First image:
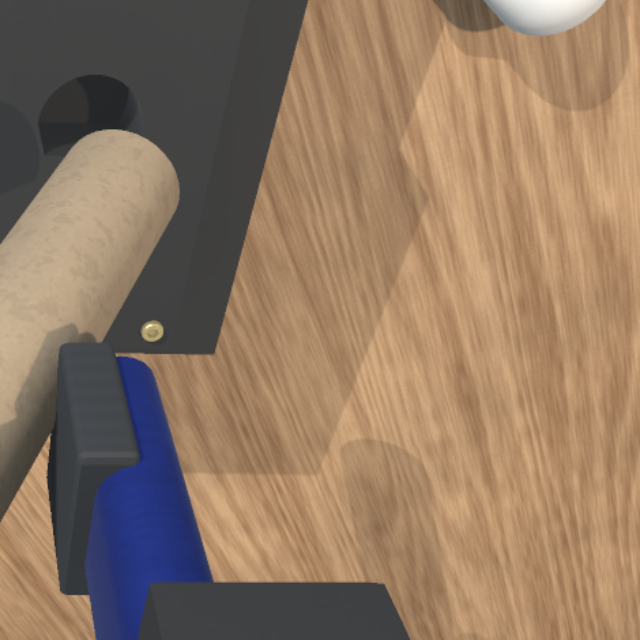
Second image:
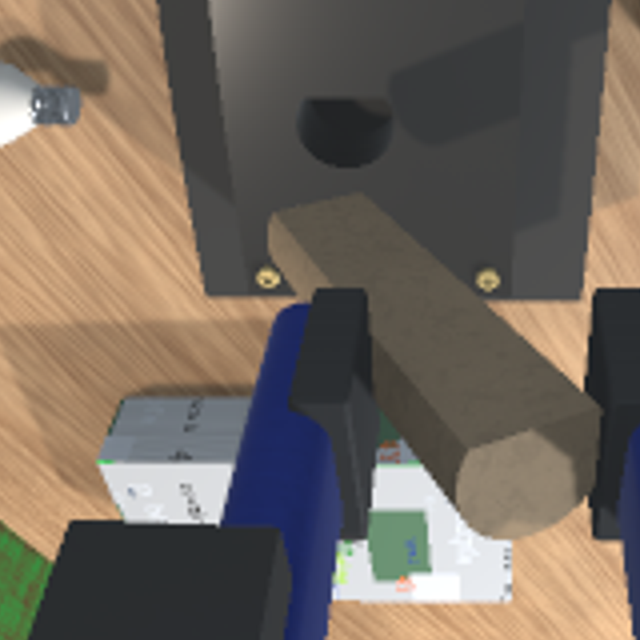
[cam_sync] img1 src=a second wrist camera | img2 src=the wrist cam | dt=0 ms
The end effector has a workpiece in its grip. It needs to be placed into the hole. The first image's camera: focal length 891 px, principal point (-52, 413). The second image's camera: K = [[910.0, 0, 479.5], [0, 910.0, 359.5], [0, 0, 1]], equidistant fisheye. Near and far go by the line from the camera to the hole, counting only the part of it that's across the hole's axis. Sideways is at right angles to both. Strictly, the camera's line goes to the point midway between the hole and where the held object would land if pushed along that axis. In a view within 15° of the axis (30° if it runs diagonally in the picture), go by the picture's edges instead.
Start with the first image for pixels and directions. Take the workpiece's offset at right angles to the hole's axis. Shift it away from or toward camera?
Away

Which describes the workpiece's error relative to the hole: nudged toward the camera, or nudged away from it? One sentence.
It's nudged toward the camera.

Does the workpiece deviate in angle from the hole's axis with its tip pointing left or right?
Right

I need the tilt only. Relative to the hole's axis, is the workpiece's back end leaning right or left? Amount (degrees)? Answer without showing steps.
28° left

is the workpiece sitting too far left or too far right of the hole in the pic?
too far right
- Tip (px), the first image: (119, 185)
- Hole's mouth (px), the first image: (89, 127)
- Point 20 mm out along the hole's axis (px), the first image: (102, 171)
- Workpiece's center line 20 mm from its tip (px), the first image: (74, 254)
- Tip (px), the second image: (321, 231)
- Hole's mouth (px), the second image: (345, 124)
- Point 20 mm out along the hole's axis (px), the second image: (331, 169)
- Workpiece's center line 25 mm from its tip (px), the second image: (370, 286)
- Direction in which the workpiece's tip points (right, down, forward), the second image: [-0.45, -0.46, 0.76]
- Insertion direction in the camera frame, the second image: [0.00, -0.65, 0.76]
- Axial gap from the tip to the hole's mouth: 35.0 mm
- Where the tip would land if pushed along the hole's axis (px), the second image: (345, 143)
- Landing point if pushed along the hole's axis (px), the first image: (93, 105)

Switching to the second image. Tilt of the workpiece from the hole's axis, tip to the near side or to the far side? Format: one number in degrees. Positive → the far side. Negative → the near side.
18

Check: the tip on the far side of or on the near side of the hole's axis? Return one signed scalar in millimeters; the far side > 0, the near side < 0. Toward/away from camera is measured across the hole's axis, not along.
4.4

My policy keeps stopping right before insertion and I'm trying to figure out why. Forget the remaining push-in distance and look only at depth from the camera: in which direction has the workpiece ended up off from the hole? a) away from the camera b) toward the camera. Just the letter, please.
a

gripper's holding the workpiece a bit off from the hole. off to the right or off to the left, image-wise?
to the right

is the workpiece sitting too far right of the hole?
yes
